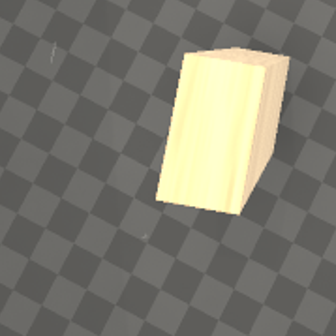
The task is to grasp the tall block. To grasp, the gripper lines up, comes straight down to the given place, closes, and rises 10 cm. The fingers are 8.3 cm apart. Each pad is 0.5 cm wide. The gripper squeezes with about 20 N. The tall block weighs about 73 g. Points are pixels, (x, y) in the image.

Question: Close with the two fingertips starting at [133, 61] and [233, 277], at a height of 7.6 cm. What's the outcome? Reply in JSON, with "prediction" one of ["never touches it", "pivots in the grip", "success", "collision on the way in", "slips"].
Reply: {"prediction": "slips"}
